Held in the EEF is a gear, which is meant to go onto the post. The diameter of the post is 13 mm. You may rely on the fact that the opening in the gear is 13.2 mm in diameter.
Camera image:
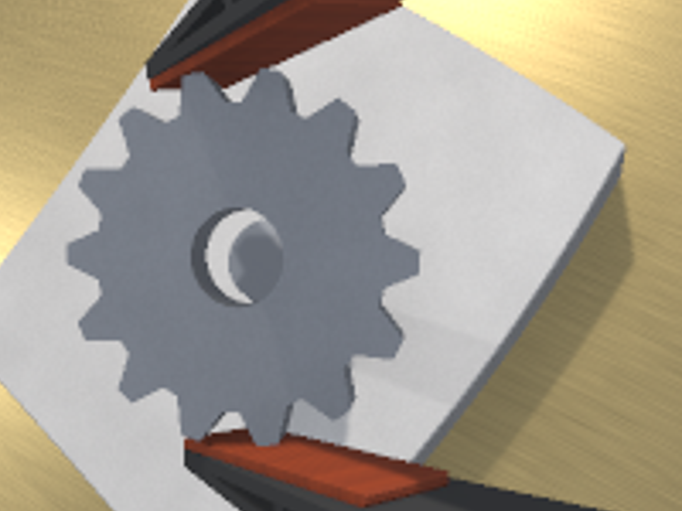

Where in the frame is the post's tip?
[265, 259]

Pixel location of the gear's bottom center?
[249, 256]

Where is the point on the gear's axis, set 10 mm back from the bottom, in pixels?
[237, 257]

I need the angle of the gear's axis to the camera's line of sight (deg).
10.1°

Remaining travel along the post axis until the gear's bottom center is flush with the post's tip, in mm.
12 mm

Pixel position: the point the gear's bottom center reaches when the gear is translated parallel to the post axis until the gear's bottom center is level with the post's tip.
[270, 278]

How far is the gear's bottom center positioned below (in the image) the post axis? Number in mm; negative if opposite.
+3

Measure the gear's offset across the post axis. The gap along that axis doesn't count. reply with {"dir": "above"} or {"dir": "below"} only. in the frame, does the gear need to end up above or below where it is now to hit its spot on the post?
{"dir": "above"}

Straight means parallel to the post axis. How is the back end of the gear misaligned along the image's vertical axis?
Tilted down

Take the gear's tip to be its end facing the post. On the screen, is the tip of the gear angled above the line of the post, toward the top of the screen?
Yes

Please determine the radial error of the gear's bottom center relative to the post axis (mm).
3 mm
